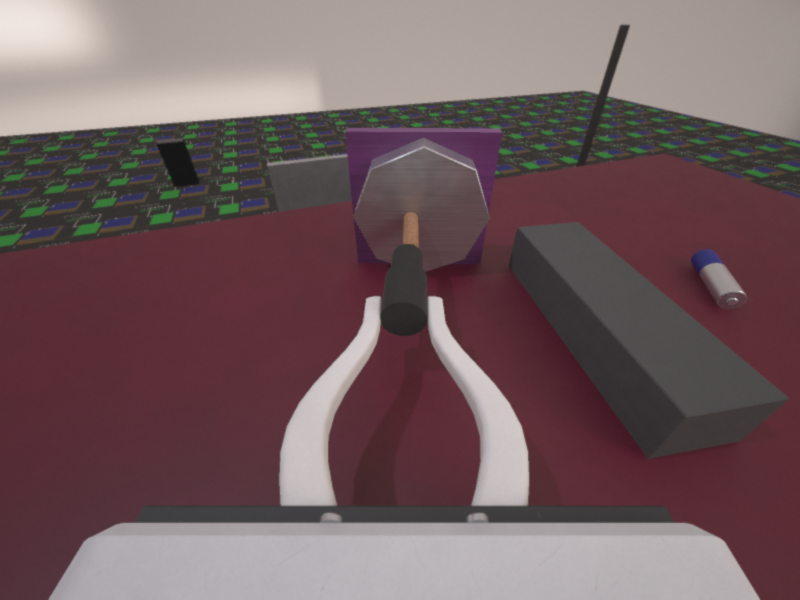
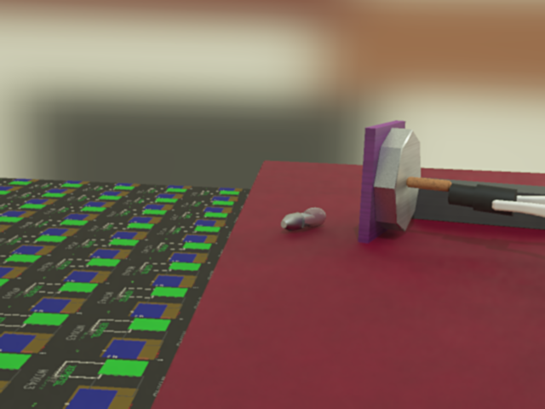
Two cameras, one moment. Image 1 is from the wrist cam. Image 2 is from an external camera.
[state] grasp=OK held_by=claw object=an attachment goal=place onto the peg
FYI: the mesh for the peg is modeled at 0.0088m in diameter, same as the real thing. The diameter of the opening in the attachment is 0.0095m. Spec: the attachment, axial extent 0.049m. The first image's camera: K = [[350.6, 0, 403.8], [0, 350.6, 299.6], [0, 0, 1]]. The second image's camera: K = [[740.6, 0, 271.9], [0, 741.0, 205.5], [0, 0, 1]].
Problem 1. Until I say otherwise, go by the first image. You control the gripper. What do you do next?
Shift the attachment 1.7 mm right and 5.5 mm towards the camera. Then slide it straight on.
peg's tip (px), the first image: (410, 247)
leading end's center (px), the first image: (407, 256)
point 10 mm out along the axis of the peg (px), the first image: (410, 257)
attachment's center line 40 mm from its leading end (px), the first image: (404, 306)
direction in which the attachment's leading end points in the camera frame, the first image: [0.04, -0.66, 0.75]
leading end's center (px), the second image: (450, 193)
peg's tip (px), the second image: (451, 186)
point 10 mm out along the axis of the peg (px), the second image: (463, 187)
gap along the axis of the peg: 0.5 mm
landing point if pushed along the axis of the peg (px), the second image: (450, 193)
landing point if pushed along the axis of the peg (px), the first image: (407, 256)
